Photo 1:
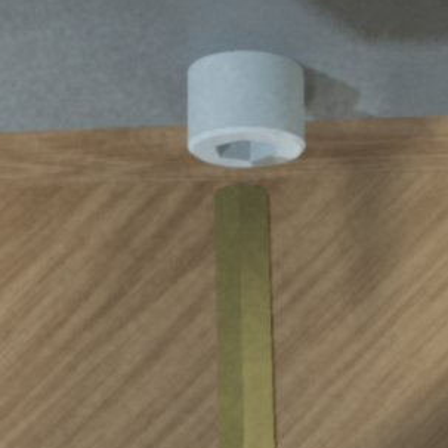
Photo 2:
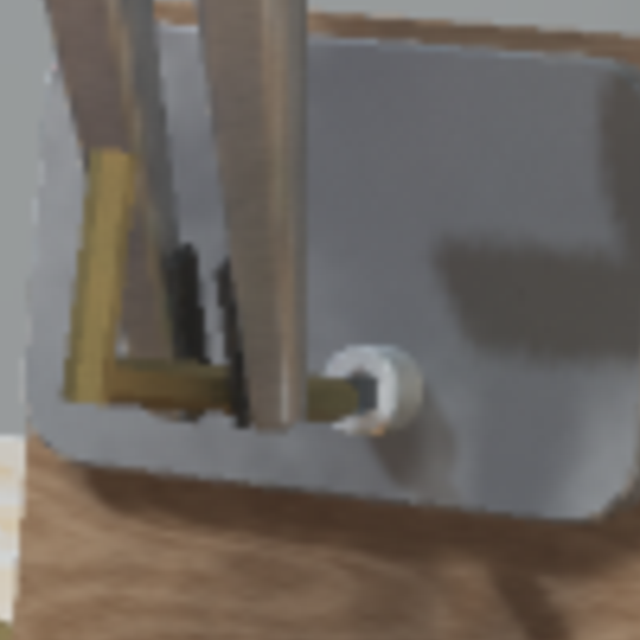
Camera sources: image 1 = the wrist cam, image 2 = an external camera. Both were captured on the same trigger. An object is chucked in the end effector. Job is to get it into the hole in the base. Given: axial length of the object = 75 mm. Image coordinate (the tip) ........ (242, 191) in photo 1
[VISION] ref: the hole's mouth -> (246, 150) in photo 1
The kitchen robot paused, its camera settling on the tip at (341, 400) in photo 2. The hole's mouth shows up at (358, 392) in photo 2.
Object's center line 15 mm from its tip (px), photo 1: (245, 346)
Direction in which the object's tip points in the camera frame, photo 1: [-0.06, -0.95, 0.32]
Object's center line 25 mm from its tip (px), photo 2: (260, 393)
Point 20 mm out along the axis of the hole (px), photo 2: (290, 399)
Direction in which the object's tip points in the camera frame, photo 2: [0.39, 0.28, 0.88]
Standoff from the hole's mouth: 3.8 mm
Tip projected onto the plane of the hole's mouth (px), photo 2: (354, 399)
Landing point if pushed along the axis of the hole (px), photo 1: (242, 154)

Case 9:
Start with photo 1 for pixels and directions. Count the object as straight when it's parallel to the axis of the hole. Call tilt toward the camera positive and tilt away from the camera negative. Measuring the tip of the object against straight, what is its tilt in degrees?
-5°

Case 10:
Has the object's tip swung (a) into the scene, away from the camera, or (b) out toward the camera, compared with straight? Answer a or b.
a

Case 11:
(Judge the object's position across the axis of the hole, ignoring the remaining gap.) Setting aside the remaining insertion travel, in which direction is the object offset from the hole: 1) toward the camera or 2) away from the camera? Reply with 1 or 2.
2

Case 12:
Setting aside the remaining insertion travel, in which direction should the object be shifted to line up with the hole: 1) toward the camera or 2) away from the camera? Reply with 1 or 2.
1

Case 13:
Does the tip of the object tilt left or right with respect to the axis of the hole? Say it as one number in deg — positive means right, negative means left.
-1

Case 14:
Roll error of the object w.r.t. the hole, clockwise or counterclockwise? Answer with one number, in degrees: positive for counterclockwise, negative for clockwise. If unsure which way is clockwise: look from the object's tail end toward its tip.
0
